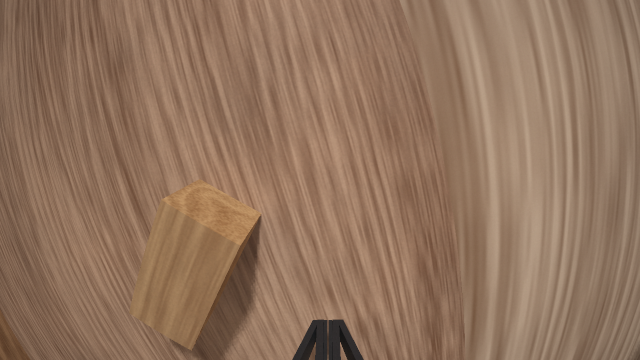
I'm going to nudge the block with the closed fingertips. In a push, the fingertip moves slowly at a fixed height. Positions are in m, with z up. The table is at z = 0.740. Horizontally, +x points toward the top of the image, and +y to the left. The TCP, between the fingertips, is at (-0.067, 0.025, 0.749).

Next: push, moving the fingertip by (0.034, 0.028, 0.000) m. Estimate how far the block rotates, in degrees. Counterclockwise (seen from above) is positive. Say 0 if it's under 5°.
36

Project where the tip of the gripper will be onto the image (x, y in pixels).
(225, 223)

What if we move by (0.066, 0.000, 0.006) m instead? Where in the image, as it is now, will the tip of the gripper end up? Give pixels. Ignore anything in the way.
(330, 97)
